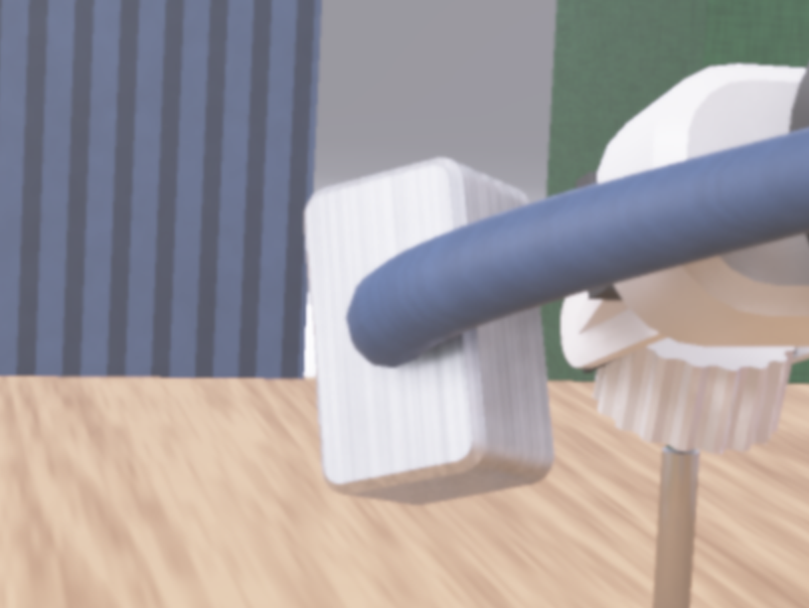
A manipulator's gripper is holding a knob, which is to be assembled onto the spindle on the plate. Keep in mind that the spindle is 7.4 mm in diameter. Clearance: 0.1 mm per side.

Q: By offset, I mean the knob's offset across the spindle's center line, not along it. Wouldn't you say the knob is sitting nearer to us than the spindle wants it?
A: Yes
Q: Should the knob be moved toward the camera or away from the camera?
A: away from the camera
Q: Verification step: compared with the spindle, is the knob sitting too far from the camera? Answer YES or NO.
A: NO
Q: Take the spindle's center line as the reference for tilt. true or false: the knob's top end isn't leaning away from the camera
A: true
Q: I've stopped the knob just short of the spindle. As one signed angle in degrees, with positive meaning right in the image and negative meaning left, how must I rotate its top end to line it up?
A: -7°
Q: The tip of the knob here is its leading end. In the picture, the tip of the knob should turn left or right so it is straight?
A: right
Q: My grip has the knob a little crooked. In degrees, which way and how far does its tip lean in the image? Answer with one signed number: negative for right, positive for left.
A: 7°
